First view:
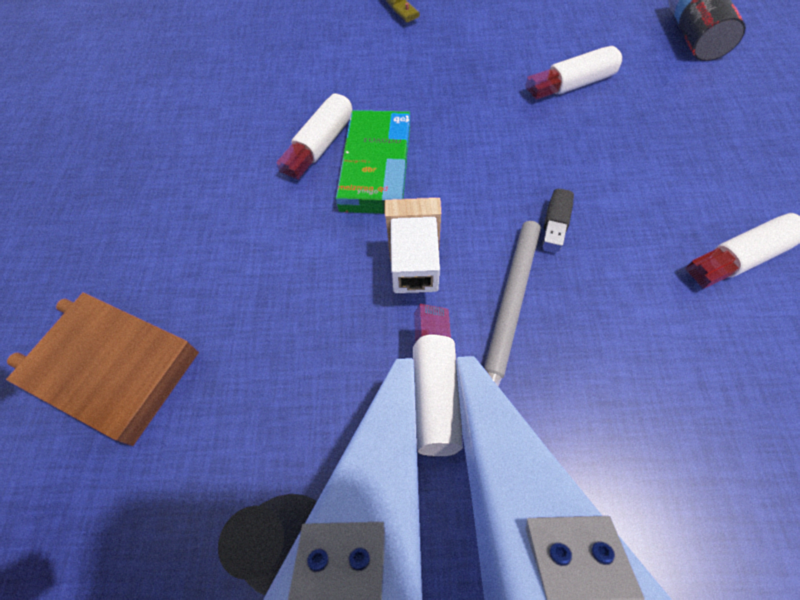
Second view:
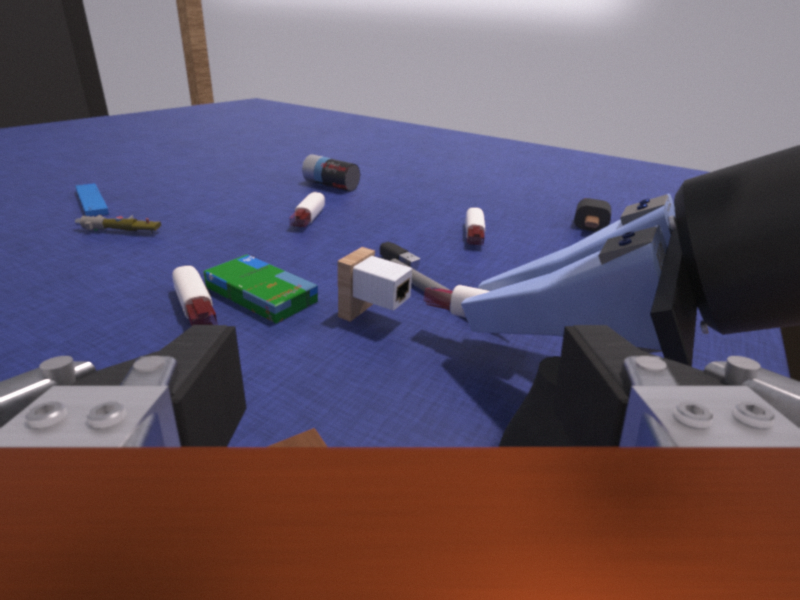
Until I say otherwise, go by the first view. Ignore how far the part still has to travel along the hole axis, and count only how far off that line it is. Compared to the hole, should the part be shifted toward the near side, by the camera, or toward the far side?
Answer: Toward the near side, 1.2 mm.
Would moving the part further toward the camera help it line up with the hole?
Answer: Yes
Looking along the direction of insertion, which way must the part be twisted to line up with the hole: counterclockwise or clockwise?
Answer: counterclockwise
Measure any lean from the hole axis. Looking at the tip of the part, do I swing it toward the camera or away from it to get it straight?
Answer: Toward
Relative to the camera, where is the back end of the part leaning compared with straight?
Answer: Toward the camera
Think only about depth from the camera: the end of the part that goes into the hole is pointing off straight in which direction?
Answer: Away from the camera
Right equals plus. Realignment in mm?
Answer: -5.4 mm
